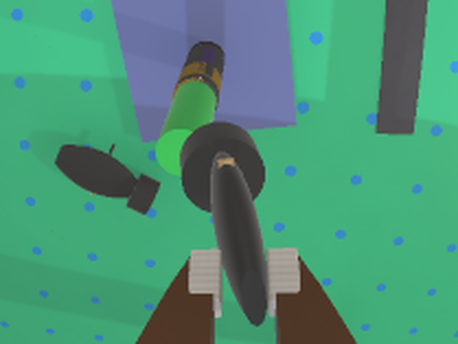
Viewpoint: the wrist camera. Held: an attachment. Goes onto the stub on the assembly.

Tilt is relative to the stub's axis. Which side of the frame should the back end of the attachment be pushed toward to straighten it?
Left
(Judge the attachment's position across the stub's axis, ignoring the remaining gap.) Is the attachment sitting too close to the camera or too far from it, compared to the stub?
Too close
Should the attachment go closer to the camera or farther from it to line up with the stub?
Farther
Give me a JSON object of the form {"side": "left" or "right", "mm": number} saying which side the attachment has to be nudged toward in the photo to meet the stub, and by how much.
{"side": "left", "mm": 14.5}
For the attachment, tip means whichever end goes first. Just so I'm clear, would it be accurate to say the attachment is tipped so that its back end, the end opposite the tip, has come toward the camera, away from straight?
Yes
